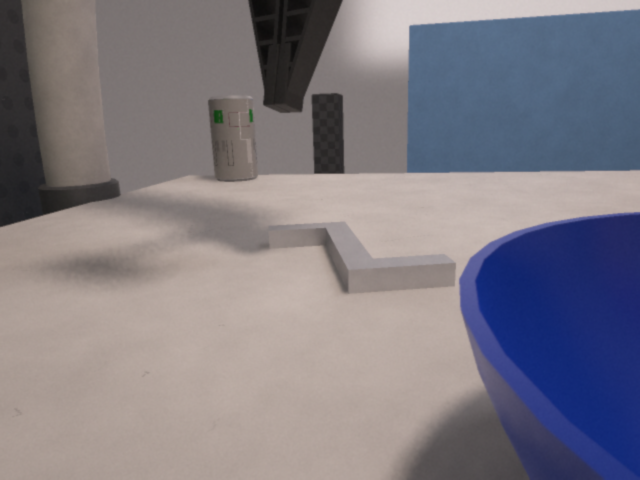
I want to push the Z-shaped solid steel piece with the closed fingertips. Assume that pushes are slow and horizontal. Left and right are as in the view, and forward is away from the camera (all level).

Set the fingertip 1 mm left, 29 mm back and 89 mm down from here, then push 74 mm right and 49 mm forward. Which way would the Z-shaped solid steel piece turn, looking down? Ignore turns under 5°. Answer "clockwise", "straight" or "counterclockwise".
clockwise
